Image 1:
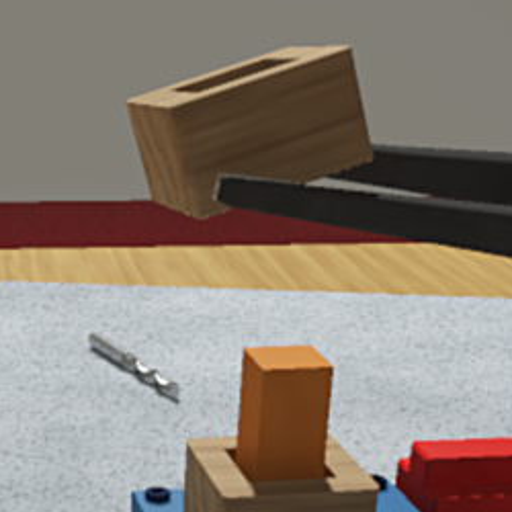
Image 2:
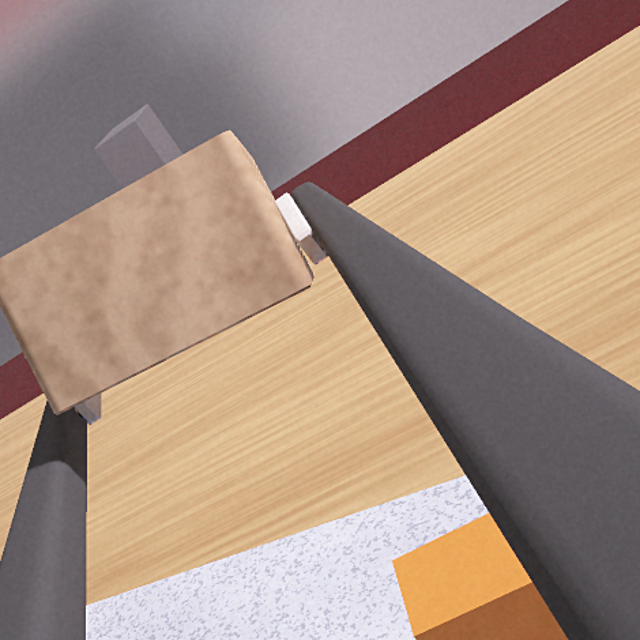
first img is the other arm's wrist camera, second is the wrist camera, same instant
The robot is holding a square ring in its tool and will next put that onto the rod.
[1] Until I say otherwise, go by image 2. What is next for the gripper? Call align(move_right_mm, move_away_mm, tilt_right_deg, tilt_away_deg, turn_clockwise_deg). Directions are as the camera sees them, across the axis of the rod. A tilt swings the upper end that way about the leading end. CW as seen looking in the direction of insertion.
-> align(10.3, -16.0, -8, -15, 3)
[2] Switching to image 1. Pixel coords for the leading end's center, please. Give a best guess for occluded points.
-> (257, 181)
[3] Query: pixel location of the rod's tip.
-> (287, 356)
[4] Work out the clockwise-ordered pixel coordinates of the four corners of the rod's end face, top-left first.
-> (242, 347), (310, 344), (334, 366), (263, 369)
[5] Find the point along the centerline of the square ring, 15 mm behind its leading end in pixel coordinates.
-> (239, 105)
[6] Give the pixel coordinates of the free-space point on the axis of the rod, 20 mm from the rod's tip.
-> (295, 266)
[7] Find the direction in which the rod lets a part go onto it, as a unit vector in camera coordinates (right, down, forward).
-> [-0.01, 0.90, 0.43]
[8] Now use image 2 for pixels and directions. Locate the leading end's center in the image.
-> (197, 340)
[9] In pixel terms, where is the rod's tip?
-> (457, 569)
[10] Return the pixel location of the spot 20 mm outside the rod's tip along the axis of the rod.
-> (375, 453)
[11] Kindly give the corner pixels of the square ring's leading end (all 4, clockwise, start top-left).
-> (51, 418), (116, 378), (316, 276), (312, 286)
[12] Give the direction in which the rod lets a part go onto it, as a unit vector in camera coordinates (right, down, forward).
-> [0.59, 0.78, 0.20]
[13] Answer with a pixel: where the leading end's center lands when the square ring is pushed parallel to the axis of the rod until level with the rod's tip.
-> (353, 553)
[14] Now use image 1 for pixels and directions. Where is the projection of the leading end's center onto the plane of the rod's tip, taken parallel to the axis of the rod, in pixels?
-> (244, 378)
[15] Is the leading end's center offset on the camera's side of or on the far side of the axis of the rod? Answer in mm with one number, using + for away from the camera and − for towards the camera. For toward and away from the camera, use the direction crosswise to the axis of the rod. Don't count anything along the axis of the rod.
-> -16.9
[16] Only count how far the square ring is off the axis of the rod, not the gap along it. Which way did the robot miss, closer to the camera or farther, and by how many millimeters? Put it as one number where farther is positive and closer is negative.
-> -16.9 mm
